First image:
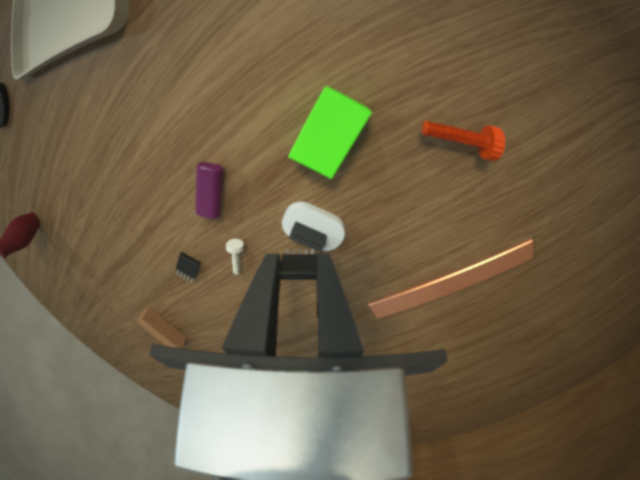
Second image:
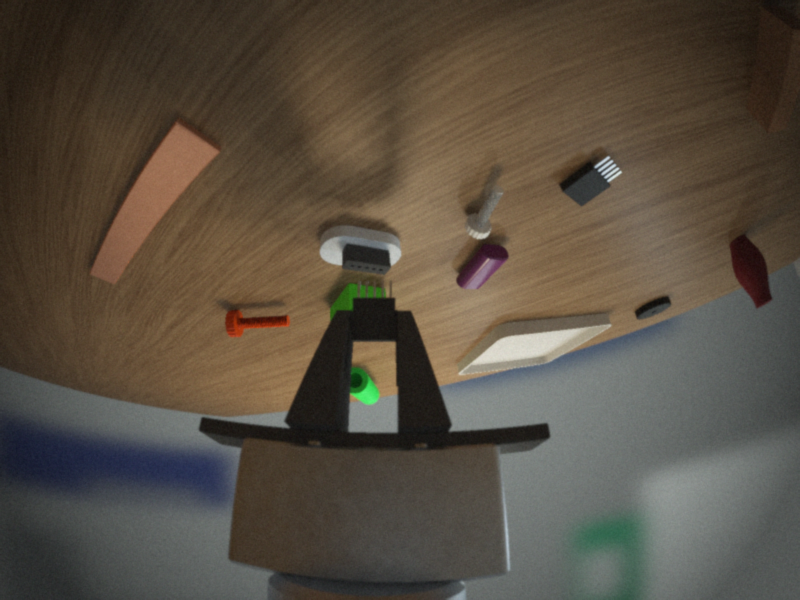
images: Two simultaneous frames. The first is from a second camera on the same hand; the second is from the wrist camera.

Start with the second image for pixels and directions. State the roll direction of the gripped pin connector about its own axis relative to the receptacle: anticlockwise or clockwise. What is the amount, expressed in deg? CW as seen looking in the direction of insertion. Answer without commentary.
25.1° anticlockwise

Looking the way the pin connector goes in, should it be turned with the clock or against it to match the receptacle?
With it

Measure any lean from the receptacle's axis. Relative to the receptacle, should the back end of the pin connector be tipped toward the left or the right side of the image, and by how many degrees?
Toward the right side, 5.0 degrees
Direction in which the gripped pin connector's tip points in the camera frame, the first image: [0.00, -0.48, 0.88]
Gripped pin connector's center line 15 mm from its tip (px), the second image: (374, 313)
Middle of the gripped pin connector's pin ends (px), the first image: (300, 249)
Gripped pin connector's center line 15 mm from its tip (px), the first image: (298, 263)
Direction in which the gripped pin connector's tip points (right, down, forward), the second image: [0.00, -0.95, 0.30]
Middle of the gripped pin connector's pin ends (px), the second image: (374, 281)
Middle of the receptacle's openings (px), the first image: (307, 240)
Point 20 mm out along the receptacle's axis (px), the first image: (303, 262)

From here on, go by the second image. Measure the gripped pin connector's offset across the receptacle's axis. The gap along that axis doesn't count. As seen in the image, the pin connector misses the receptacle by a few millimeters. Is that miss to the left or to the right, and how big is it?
To the right, 3 mm

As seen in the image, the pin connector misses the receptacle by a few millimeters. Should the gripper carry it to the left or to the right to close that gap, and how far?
To the left, 3 mm
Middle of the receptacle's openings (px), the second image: (366, 267)
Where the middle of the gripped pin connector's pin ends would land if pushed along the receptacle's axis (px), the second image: (373, 266)
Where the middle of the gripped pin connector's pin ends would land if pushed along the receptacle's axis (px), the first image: (301, 241)

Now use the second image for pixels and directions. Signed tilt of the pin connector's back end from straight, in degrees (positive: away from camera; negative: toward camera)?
+7.4°

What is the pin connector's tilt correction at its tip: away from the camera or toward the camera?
The tip needs 7.4° away from the camera.
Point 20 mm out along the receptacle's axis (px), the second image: (369, 307)

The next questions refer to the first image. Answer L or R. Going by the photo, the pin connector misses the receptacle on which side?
L

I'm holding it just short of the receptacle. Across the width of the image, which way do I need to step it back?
To the right.
